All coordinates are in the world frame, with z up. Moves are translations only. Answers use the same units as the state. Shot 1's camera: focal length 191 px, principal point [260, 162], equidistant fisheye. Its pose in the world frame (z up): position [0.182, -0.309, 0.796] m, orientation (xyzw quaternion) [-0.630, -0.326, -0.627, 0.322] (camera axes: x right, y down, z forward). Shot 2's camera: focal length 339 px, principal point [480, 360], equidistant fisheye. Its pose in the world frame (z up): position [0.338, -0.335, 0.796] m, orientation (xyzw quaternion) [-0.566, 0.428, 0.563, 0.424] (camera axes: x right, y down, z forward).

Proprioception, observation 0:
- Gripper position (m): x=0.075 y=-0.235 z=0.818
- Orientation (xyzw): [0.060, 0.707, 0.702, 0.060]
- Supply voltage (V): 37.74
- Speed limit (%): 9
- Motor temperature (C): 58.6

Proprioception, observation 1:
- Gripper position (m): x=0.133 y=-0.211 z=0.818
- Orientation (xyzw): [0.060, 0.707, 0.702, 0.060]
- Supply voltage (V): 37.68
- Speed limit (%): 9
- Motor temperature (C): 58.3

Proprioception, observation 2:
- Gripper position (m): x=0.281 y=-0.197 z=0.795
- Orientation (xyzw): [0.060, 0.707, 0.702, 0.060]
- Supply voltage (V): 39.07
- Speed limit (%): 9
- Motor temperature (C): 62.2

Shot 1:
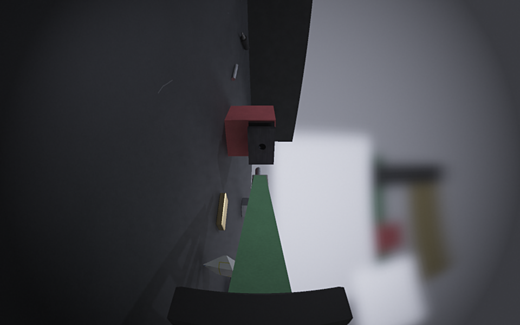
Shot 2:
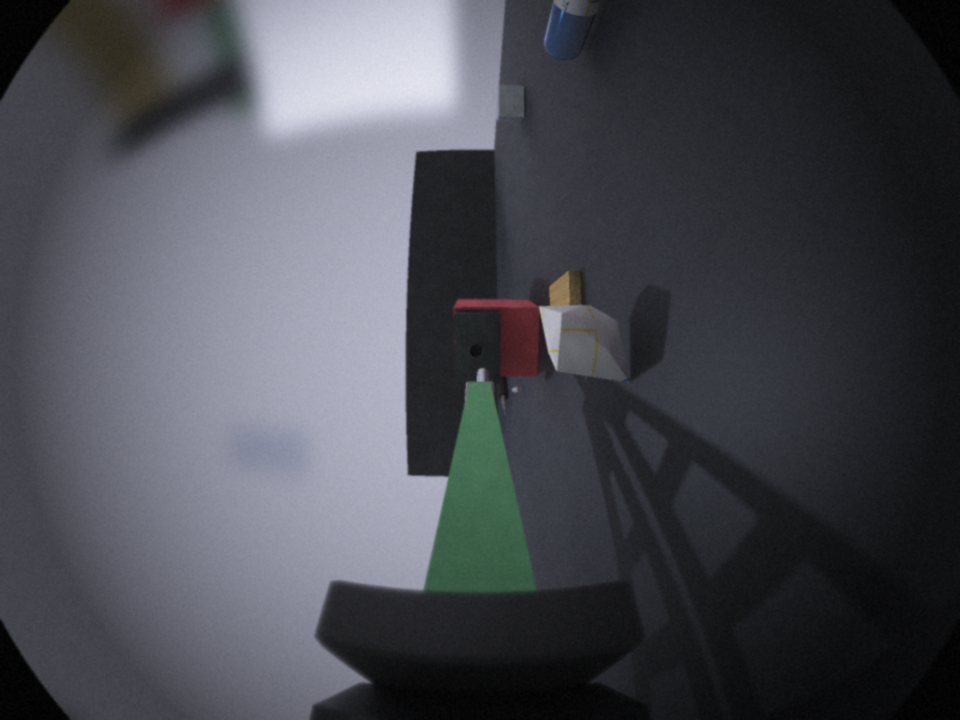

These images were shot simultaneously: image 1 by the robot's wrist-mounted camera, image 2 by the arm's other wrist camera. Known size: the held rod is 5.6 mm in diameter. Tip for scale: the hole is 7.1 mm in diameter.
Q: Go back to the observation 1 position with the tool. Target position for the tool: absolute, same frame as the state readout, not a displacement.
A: x=0.133 y=-0.211 z=0.818
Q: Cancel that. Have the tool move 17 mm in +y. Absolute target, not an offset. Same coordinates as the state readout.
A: x=0.281 y=-0.180 z=0.795
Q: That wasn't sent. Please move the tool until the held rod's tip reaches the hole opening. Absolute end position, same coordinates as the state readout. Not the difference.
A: x=0.282 y=-0.156 z=0.798
